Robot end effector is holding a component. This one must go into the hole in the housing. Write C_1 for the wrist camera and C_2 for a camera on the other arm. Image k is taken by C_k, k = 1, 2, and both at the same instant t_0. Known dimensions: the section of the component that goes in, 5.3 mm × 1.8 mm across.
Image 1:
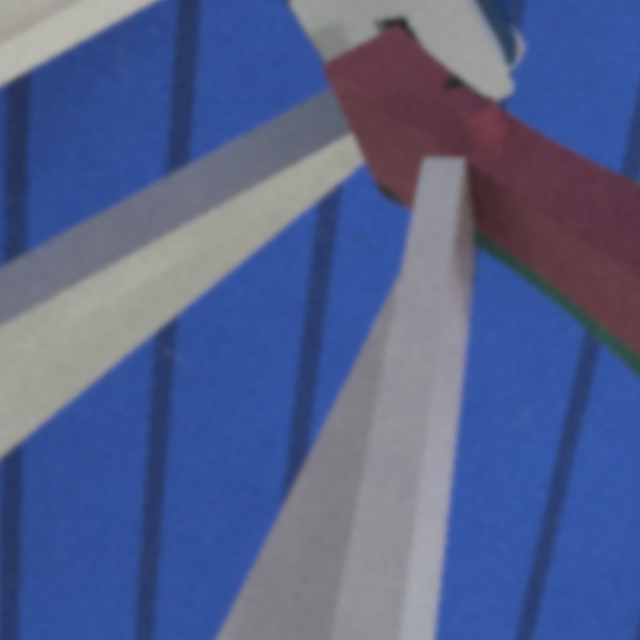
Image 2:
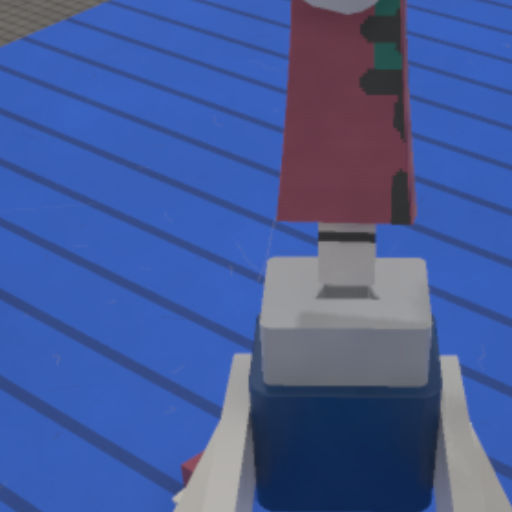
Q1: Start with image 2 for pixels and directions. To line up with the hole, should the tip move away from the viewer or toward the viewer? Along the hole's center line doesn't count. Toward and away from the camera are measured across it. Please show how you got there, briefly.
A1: Image 2: tip at x=347, y=282, hole at x=346, y=291
Image 1: tip at x=360, y=93, hole at x=404, y=46
Let g be the gap along the axis, d the offset away from image 2's camera, and s the offset to the right in image 2
s ≈ 0.1 mm
In image 2 it looks 0.8 mm out along the axis: 0.83 g + 0.56 d = 0.8
In image 1 it looks -4.1 mm across the axis (right is positive): 0.95 d + 0.3 s = -4.1
Solving: g = 3.9 mm, d = -4.3 mm
So: Away

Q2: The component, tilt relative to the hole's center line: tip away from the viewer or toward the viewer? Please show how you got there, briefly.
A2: If it were straight, the component would be seen about 56° from end-on
It's seen about 77° from end-on
Its back end leans 77 - 56 = 21° away from the viewer, so its tip points toward the viewer
So: Toward

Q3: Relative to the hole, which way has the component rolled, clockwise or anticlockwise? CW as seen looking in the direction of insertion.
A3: Clockwise
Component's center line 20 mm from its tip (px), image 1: x=468, y=164
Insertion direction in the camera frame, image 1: [-0.19, -0.51, 0.84]
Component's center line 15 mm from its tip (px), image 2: x=349, y=115
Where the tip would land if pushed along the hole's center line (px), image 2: x=347, y=317
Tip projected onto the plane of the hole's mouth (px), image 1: x=357, y=71

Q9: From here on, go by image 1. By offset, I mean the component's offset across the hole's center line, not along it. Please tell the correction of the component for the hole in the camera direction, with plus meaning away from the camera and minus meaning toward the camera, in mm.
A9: -1.6 mm

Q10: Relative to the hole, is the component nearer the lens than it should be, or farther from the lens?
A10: Farther

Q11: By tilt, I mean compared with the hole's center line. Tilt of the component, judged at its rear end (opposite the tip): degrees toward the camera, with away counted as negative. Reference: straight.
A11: 7°

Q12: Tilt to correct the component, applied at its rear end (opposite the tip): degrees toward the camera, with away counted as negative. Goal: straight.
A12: -7°
